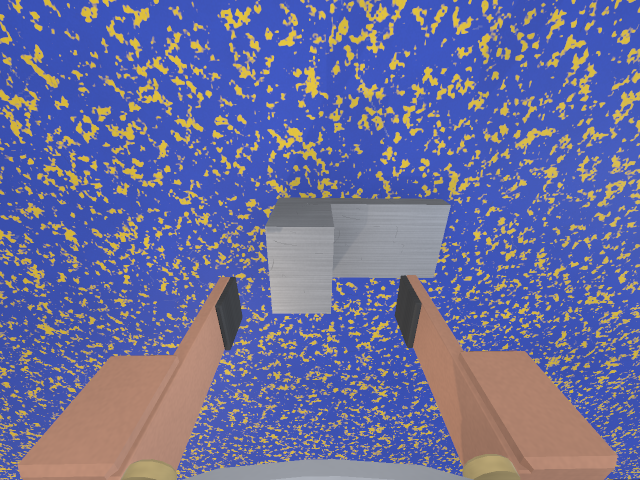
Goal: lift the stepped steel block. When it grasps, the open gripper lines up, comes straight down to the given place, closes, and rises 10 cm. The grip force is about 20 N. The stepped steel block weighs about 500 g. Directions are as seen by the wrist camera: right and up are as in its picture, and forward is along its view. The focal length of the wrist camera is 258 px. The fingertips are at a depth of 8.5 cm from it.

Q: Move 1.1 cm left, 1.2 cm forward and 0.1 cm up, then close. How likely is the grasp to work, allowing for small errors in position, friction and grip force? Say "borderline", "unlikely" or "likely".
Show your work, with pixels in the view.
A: Open fingertips: (221, 287) and (359, 285)
Their height above the table: 4.6 cm
Way in: clear.
Between the pads: nothing. They close 0.8 cm short of it.
Answer: unlikely

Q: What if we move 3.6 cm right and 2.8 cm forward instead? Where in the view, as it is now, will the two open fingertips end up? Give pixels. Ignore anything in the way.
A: (342, 283) and (460, 282)

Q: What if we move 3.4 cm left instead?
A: (136, 297) and (294, 295)

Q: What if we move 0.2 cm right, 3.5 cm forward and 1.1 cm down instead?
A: (266, 304) and (378, 302)
